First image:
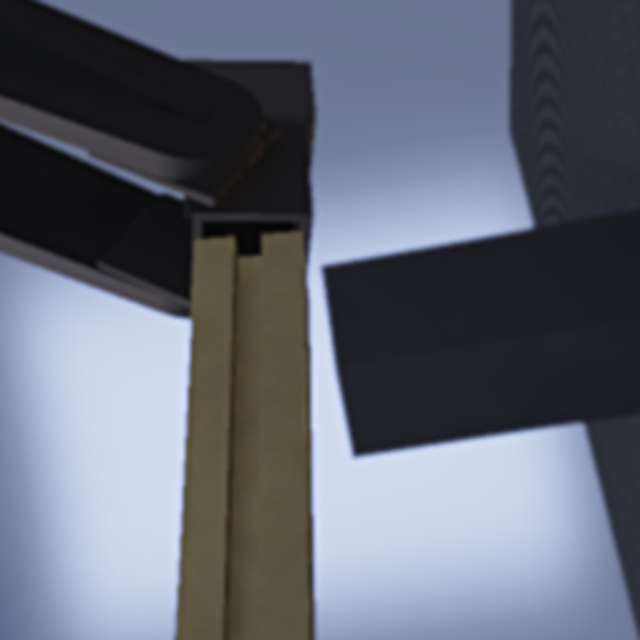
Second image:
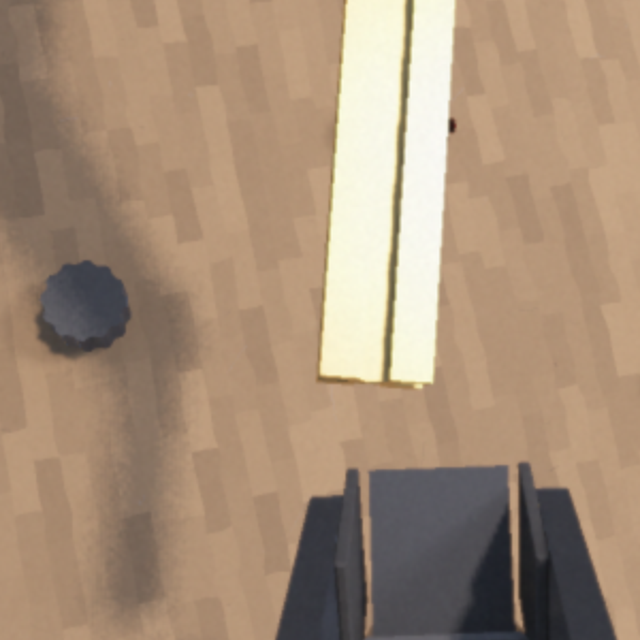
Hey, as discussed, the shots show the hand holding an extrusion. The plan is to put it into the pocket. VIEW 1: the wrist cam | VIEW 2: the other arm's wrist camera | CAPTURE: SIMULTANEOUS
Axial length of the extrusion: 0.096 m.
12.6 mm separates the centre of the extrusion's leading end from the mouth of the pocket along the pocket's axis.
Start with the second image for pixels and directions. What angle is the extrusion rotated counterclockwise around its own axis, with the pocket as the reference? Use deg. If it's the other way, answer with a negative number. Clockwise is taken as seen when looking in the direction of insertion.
9
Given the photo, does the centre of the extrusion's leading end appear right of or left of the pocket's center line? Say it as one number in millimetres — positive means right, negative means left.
-9
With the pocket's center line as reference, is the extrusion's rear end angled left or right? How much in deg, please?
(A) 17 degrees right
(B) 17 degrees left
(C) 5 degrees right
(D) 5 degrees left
C
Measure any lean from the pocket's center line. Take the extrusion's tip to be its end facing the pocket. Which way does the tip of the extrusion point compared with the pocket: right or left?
Left
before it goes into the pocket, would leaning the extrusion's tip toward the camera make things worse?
no
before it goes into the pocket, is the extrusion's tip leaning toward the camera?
no
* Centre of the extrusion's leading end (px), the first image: [254, 272]
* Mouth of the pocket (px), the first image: [251, 259]
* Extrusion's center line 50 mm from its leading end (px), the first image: [249, 581]
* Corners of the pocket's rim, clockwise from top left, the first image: [201, 220], [304, 221], [297, 296], [201, 295]
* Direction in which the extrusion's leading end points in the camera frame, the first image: [0.02, -0.86, 0.51]
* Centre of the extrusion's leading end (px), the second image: [371, 382]
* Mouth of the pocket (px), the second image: [438, 470]
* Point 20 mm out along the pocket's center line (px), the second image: [433, 328]
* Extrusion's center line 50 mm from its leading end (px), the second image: [393, 44]
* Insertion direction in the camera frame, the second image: [0.04, 0.99, -0.16]
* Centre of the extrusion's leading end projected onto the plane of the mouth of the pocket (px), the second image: [373, 472]
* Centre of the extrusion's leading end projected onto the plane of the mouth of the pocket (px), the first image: [252, 214]
